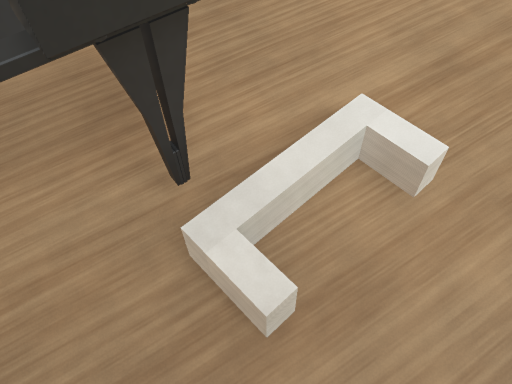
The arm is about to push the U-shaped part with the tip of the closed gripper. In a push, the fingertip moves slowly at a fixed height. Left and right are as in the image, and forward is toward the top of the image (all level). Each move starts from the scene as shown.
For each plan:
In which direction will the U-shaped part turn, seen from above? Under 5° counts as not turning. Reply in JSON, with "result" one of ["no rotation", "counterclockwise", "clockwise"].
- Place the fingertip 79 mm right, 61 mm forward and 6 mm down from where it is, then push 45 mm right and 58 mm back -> {"result": "clockwise"}
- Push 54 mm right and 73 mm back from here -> {"result": "counterclockwise"}
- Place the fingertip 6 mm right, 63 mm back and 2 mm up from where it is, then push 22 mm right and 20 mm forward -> {"result": "no rotation"}
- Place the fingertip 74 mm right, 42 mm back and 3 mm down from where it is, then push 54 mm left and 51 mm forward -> {"result": "clockwise"}
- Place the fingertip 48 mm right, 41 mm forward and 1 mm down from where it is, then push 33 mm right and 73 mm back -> {"result": "clockwise"}
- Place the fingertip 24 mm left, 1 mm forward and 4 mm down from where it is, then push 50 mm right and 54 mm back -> {"result": "counterclockwise"}
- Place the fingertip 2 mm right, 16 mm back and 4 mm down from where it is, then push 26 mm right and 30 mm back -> {"result": "counterclockwise"}
